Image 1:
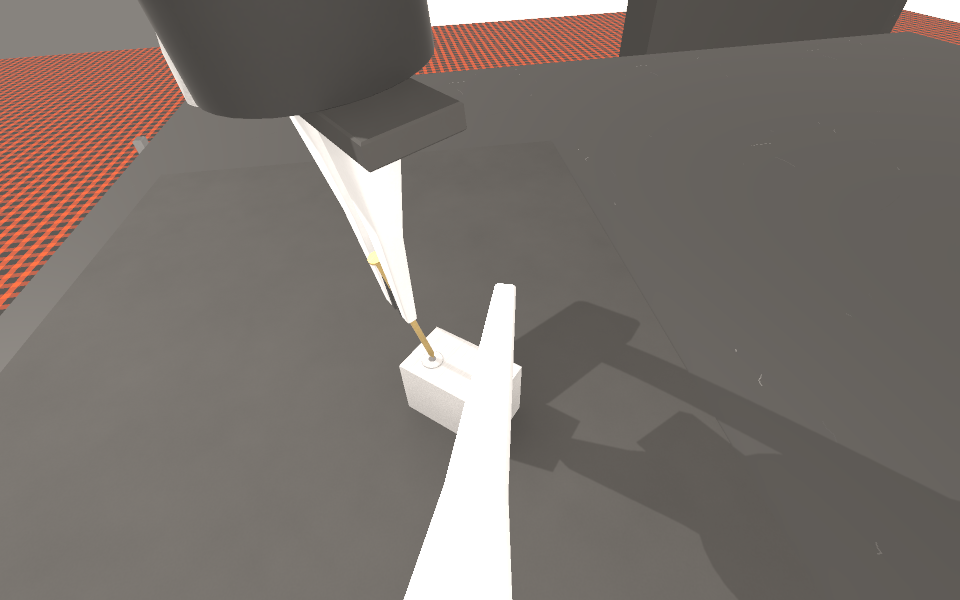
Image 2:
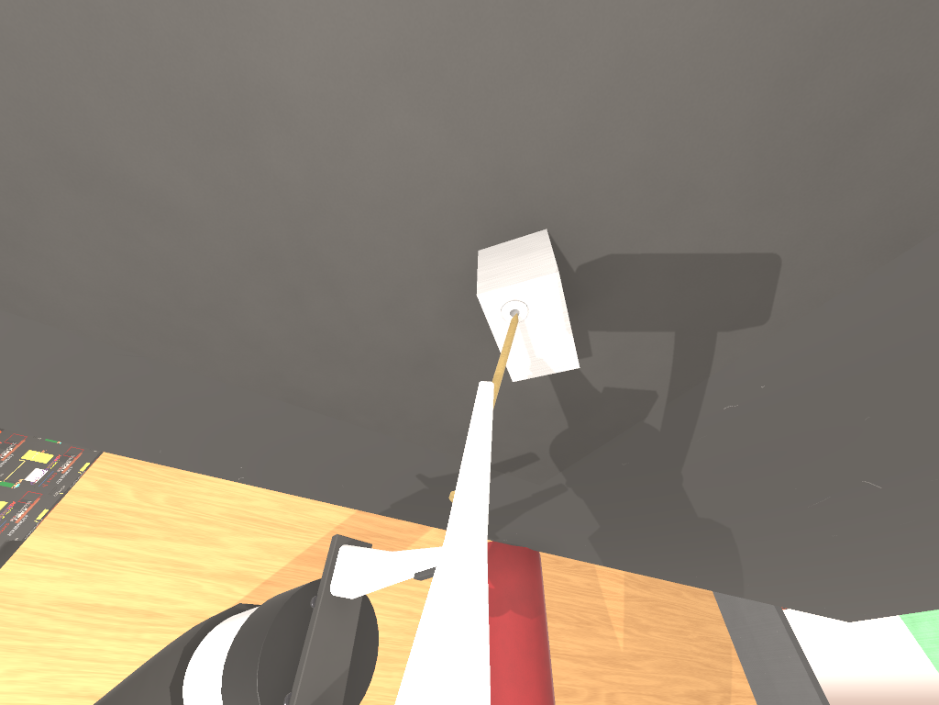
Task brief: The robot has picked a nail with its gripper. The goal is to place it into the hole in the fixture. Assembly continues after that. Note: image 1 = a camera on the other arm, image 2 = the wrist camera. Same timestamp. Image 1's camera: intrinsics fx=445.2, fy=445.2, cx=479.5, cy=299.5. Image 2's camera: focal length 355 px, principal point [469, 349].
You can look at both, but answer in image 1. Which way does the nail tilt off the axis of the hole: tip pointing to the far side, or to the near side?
far side

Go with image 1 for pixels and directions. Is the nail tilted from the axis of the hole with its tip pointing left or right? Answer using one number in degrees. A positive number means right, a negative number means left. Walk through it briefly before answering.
Tip at [433, 357]
50 mm back along its center line: [396, 293]
If it were straight, that would be at [420, 275]
The difference has a component of 26.6 px left
At about 2.64 px/mm, that's 26.6 / 2.64 = 10.1 mm
Its rear end leans asin(10.1 / 50) = 12° that way, so its tip points right
So: +12

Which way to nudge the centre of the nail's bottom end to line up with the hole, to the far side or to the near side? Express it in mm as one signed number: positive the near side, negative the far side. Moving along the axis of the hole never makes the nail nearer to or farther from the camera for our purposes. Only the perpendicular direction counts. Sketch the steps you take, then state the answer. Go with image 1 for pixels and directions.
Image 1: tip at [433, 357], hole at [432, 358]
Image 2: tip at [516, 313], hole at [514, 313]
Let g be the gap along the axis, d the offset away from image 1's camera, and s the offset to the right in image 1
s ≈ 0.7 mm
In image 1 it looks 0.4 mm out along the axis: 0.64 g + 0.77 d = 0.4
In image 2 it looks 0.2 mm out along the axis: 0.61 g - 0.65 d + 0.46 s = 0.2
Solving: g = 0.2 mm, d = 0.4 mm
So: +0.4
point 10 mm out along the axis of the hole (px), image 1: [430, 344]
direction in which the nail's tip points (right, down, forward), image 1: [0.20, 0.59, 0.78]
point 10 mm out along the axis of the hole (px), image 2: [516, 330]
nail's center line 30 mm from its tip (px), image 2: [499, 373]
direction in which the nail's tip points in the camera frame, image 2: [0.27, -0.68, 0.68]
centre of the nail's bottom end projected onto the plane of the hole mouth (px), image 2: [516, 313]
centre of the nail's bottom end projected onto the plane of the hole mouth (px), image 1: [433, 357]
